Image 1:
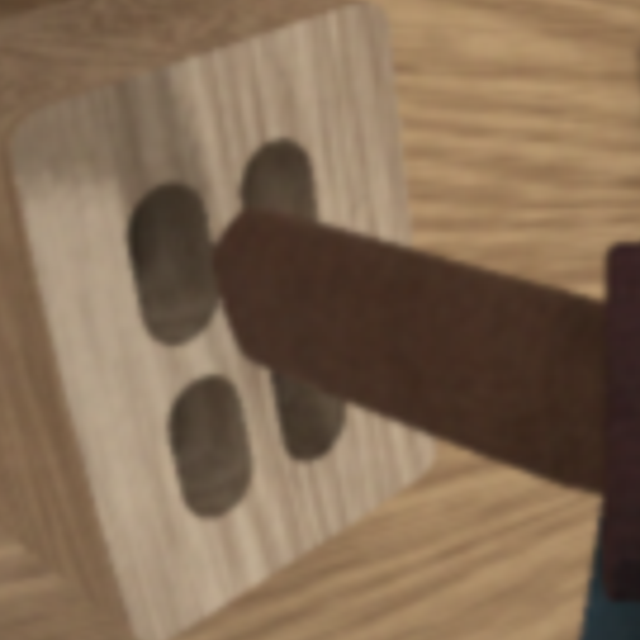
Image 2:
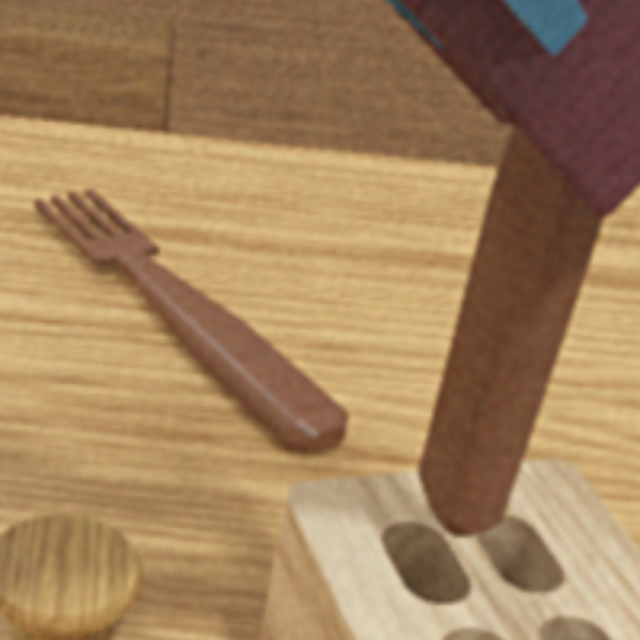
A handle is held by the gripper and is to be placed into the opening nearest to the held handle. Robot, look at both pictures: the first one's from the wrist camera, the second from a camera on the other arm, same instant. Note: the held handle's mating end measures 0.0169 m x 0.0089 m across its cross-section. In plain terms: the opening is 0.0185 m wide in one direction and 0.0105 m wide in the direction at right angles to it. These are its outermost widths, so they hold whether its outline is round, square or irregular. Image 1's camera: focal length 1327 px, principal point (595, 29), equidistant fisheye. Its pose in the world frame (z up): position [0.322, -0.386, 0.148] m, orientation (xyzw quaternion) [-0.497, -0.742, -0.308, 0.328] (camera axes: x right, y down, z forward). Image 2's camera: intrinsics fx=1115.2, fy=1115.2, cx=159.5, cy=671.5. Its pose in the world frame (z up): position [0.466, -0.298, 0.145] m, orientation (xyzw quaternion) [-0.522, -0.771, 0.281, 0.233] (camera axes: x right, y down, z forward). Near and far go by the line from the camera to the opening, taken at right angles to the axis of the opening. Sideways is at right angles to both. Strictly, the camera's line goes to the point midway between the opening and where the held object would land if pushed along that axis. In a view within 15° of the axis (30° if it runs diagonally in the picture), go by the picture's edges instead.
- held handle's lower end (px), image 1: (237, 277)
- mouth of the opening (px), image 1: (174, 265)
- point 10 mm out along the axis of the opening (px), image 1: (231, 291)
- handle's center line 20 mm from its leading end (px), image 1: (371, 325)
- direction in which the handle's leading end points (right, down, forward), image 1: [-0.79, -0.09, 0.61]
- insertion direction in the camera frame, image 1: [-0.79, -0.13, 0.60]
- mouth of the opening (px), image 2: (425, 562)
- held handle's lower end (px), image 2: (452, 516)
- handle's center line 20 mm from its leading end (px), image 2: (489, 392)
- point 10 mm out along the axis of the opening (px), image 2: (442, 509)
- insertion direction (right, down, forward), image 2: [-0.07, 0.68, 0.73]
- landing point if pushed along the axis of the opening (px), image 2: (438, 559)
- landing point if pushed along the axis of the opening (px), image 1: (190, 257)
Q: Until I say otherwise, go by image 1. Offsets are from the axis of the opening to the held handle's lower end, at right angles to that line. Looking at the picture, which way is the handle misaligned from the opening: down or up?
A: Up
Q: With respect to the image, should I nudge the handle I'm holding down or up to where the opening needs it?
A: down
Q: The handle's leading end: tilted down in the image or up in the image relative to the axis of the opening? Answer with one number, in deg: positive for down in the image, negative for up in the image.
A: 2.1
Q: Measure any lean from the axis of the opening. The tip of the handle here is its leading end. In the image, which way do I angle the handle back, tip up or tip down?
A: Tip up
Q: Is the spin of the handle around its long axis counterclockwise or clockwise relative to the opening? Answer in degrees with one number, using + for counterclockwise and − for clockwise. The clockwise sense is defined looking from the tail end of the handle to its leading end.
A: 0.0
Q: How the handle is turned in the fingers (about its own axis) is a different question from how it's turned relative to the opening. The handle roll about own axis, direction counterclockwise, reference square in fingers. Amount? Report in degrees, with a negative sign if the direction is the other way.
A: 0.0
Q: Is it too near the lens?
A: No
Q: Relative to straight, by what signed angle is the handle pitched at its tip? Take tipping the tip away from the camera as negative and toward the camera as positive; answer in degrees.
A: -1.7°
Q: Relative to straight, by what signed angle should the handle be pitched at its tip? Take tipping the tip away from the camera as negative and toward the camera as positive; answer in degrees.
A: +1.7°
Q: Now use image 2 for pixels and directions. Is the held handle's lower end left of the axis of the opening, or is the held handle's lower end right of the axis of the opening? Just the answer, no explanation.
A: right
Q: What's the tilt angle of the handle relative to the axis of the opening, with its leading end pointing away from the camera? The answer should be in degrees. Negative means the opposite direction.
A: -2.3
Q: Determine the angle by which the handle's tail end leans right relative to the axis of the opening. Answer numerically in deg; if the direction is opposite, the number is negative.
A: -1.4
